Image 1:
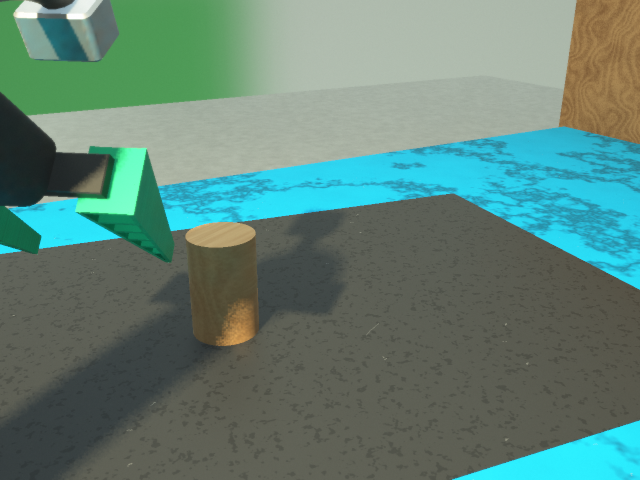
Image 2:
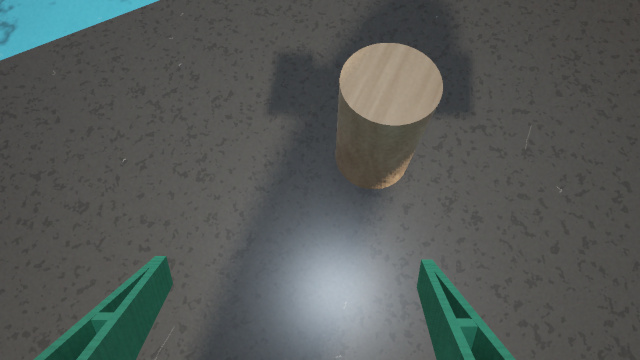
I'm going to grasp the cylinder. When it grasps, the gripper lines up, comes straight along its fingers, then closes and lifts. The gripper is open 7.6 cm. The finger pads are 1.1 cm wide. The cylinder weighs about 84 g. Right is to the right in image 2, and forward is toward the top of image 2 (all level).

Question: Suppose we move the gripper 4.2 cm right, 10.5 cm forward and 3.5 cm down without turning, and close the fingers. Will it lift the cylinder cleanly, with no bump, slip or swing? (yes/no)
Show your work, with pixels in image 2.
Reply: Open fingertips: [313, 73] and [461, 74]
Their height above the table: 6.6 cm
Way in: clear.
The fingers overlap it by 2.2 cm from their tips.
Width at the pads: 4.8 cm
Once gripped, the pads press on it head-on.
Weight: about 84 g
Center of mass: [379, 125]
The pads can hold that.
Answer: yes

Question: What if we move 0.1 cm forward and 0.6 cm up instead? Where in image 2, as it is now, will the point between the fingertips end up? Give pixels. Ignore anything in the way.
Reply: [290, 266]

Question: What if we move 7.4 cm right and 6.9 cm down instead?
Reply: [458, 294]

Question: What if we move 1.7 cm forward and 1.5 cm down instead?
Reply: [298, 231]
